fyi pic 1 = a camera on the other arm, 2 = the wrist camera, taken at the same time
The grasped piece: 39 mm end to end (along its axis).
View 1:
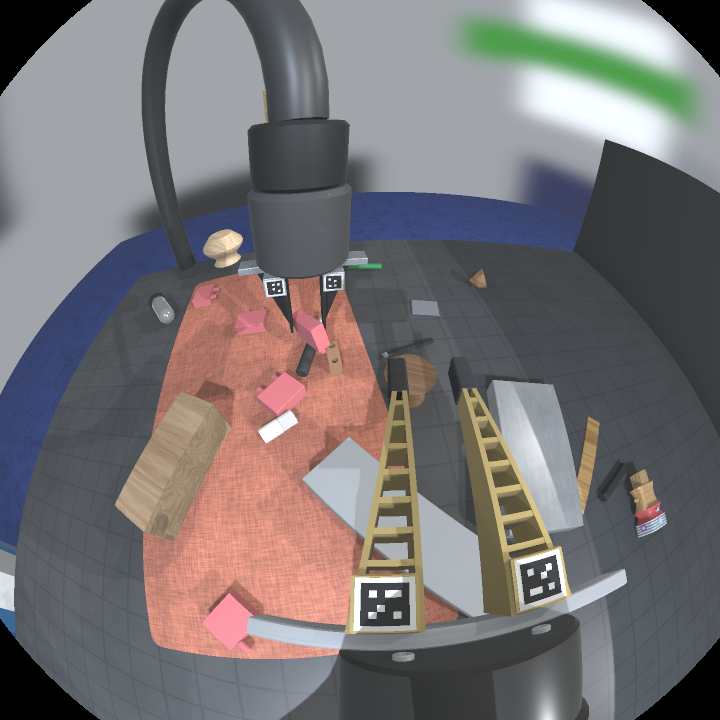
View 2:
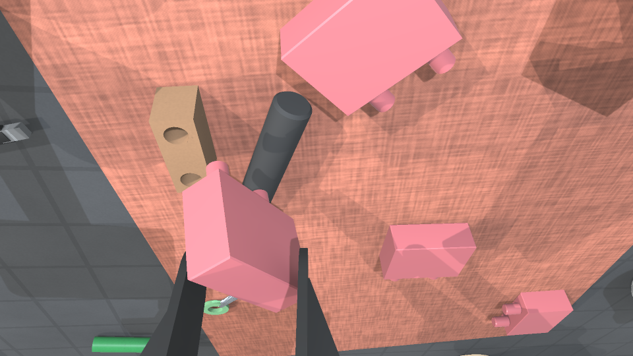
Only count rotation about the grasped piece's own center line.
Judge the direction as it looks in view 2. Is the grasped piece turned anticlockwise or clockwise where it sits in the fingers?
Anticlockwise

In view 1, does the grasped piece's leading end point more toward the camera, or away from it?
Away

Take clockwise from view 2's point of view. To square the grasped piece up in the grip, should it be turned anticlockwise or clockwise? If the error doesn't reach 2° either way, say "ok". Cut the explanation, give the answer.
Clockwise

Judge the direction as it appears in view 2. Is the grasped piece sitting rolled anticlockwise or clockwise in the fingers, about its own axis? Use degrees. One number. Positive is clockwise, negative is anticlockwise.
-31.6

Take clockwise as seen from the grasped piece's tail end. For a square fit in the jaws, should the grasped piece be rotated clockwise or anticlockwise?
Clockwise
